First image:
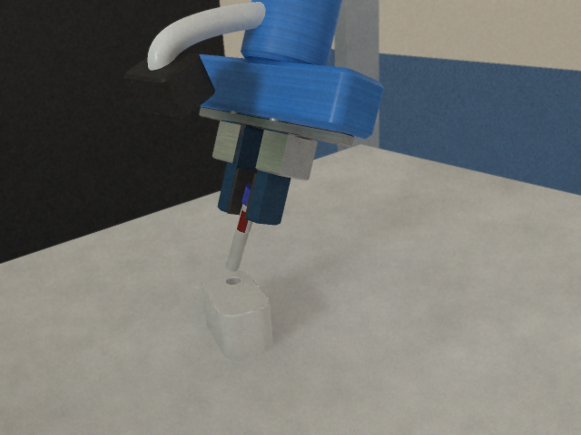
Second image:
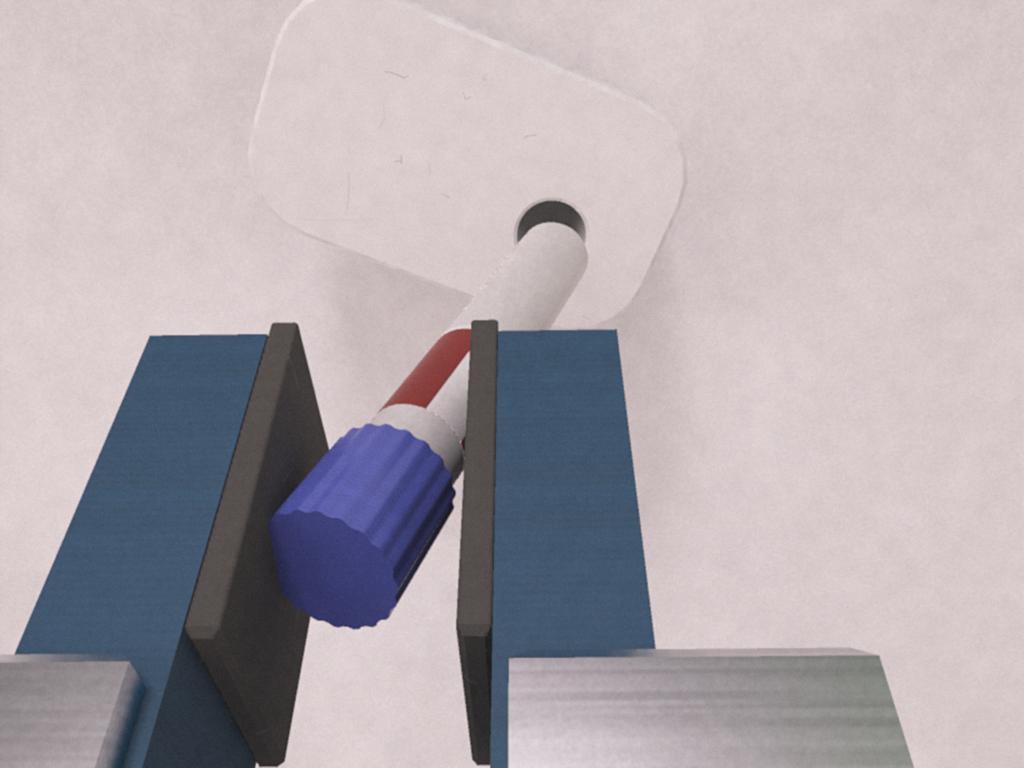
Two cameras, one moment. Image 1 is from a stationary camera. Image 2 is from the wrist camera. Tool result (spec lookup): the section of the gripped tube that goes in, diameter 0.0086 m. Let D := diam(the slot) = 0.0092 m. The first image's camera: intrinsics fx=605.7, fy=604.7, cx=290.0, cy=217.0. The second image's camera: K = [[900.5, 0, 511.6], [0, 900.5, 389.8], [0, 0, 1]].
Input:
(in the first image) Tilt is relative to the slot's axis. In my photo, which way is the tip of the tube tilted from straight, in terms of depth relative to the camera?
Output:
Away from the camera
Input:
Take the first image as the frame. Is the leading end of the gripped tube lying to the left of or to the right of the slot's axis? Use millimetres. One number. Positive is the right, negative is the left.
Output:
0
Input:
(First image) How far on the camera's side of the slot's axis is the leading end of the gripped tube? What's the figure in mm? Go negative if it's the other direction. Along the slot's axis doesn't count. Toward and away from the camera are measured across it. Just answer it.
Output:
0
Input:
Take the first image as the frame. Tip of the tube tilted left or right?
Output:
Left
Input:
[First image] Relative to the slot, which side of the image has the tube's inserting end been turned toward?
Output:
Left
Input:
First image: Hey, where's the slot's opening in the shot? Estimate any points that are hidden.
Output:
(233, 280)
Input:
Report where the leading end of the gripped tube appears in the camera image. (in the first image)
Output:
(232, 267)
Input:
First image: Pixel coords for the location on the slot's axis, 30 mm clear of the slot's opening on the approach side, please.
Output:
(228, 238)
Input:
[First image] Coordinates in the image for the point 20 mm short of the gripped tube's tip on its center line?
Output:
(239, 241)
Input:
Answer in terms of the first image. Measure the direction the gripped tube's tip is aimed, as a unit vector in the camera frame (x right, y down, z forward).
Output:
[-0.27, 0.84, 0.46]
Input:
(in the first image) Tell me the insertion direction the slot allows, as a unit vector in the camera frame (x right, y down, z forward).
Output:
[0.06, 0.92, 0.39]
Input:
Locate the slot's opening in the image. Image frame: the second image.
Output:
(551, 235)
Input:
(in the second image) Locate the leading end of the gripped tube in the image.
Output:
(555, 253)
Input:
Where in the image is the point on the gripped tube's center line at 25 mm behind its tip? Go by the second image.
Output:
(488, 346)
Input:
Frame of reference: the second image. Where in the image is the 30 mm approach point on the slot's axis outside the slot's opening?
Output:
(561, 298)
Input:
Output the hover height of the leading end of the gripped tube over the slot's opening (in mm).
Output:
9
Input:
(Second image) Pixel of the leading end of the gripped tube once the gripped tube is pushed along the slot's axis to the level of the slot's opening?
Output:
(553, 237)
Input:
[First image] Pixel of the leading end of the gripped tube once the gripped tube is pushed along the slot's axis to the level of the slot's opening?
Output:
(233, 280)
